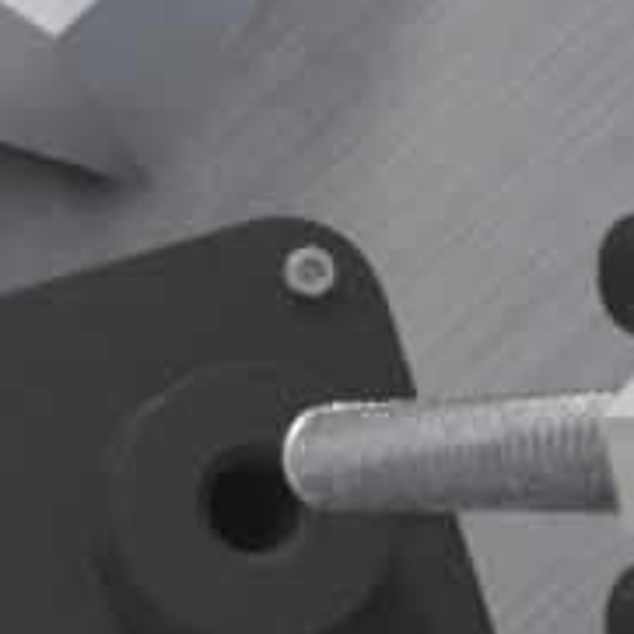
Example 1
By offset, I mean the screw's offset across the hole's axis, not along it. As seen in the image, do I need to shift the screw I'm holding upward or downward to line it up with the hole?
upward

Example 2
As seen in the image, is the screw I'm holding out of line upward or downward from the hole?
downward

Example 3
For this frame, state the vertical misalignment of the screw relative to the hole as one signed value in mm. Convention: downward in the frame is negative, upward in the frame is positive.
-1.1 mm

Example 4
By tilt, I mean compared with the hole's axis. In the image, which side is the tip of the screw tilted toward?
Left

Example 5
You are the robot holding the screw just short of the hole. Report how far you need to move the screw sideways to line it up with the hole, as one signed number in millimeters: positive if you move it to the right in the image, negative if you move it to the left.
+5.6 mm

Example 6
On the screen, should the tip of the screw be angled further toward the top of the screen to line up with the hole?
No

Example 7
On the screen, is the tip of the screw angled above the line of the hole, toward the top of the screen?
Yes
